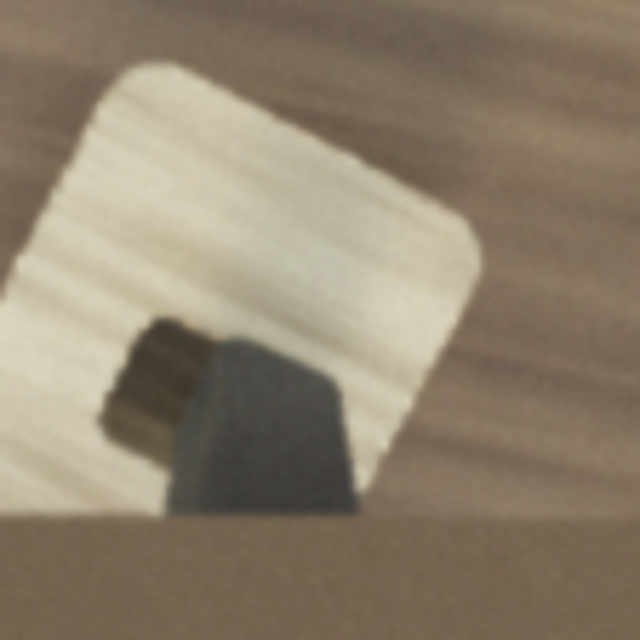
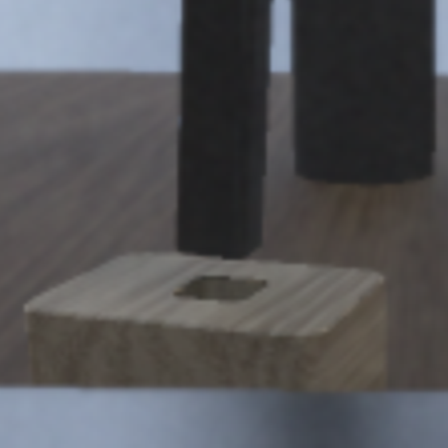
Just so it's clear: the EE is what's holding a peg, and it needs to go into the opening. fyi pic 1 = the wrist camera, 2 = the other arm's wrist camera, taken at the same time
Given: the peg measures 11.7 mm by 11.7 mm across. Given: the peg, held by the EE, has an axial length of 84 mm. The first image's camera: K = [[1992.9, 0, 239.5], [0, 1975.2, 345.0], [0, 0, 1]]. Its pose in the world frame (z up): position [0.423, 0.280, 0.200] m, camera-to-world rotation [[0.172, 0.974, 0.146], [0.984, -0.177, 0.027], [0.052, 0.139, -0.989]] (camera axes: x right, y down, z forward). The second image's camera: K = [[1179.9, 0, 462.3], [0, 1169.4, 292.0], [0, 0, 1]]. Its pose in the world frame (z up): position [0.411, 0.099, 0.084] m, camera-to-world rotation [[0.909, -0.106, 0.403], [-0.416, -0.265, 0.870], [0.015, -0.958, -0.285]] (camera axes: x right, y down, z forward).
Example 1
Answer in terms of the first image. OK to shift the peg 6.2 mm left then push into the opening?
No. Tilt the peg's tail end 4 deg right and 4 deg up in the image, pivoting on its tip. Twist it 3 deg clockwise, as seen from its tail end. Then make that move, and guide it straight in.
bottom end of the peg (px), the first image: (258, 417)
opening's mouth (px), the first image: (183, 402)
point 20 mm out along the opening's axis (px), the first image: (189, 445)
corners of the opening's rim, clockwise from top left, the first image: (153, 308), (279, 373), (213, 495), (87, 432)
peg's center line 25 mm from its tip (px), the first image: (257, 500)
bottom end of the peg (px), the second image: (219, 246)
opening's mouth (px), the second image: (221, 288)
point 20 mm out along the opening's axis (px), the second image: (215, 165)
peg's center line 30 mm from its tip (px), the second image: (225, 63)
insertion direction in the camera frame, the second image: [-0.02, 0.96, 0.29]
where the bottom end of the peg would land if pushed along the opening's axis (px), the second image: (221, 277)
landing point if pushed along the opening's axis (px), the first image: (254, 406)
